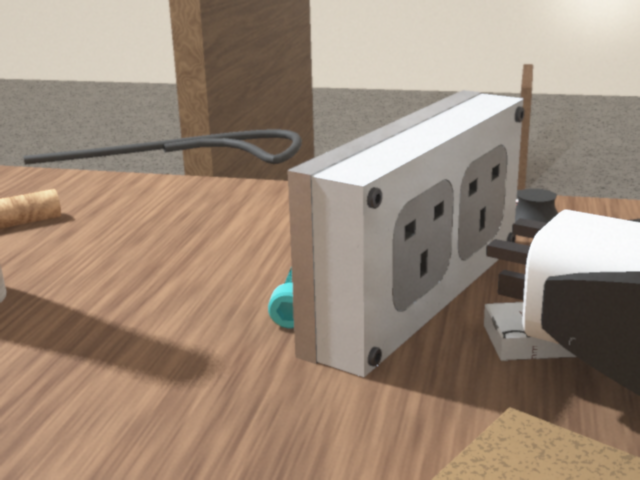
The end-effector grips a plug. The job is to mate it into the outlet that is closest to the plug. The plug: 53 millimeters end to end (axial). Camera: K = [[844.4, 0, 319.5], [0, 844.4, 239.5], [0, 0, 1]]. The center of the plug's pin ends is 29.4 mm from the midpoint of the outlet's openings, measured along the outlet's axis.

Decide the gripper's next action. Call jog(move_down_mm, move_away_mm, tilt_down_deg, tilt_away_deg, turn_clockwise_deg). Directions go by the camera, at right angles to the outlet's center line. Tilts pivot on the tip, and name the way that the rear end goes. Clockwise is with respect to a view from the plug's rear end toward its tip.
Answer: jog(-0.1, -0.1, 0, 0, 0)
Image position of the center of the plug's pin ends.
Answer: (501,261)
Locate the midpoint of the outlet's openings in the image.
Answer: (424,244)
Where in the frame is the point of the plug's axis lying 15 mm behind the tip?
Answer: (543,271)
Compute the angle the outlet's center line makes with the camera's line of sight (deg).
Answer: 65.3°
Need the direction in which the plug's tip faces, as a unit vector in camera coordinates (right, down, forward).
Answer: [-0.83, -0.19, 0.52]
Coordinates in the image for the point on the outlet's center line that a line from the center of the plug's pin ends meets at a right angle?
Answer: (501,261)
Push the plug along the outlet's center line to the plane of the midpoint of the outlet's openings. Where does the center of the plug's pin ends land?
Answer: (424,244)
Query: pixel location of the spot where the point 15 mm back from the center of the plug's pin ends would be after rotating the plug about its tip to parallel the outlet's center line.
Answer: (543,271)
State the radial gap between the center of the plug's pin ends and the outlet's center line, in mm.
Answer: 0.1 mm
